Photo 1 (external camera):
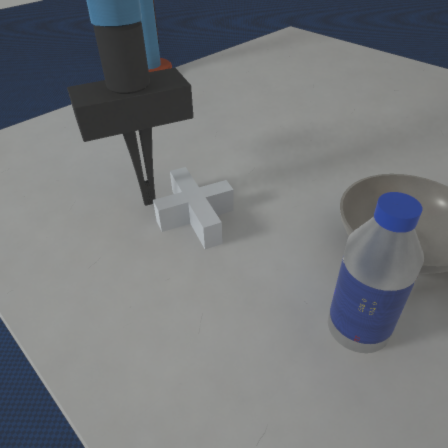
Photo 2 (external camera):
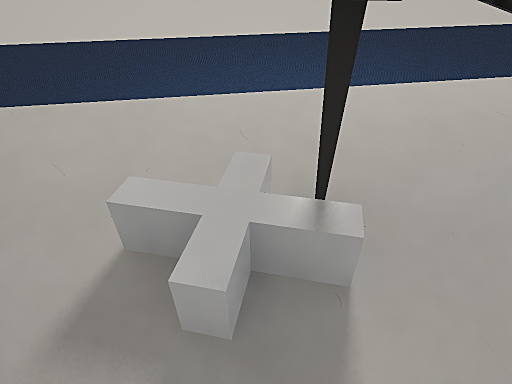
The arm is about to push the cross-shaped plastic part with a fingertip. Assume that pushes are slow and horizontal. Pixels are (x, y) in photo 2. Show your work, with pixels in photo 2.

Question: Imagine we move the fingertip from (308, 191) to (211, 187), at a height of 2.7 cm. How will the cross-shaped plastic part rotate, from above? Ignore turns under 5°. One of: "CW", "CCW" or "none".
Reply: Center of mass: (233, 228)
Looking along the push, its line passes 2.0 cm right of the center of mass.
Pushing on the right turns it counterclockwise.
Answer: CCW
